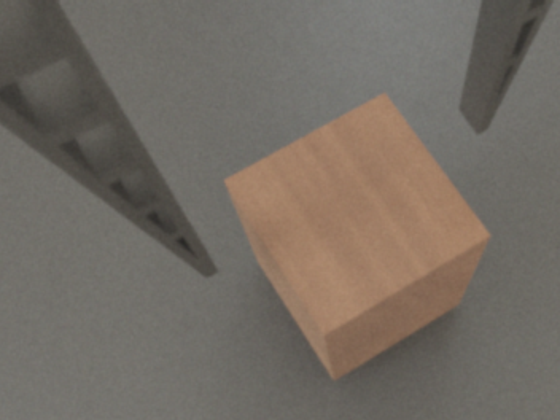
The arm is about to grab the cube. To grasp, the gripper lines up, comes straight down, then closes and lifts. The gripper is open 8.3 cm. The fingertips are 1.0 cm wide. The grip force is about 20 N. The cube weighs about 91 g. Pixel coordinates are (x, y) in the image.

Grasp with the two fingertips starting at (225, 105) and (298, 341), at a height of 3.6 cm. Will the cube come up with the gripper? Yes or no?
No
